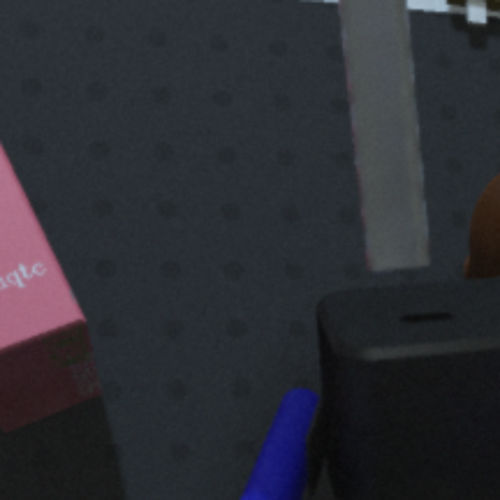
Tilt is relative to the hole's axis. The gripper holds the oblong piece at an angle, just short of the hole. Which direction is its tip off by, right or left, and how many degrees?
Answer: Right, 4 degrees
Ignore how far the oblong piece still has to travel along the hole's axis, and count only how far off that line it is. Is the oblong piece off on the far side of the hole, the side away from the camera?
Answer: No
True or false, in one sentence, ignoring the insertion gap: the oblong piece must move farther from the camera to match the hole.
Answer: True, it must move farther from the camera.
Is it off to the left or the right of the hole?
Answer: left
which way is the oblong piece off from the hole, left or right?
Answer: left
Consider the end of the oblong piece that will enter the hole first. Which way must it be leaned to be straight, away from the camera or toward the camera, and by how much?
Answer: Away from the camera, 11°
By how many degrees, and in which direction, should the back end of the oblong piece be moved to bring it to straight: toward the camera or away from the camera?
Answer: 11°, toward the camera
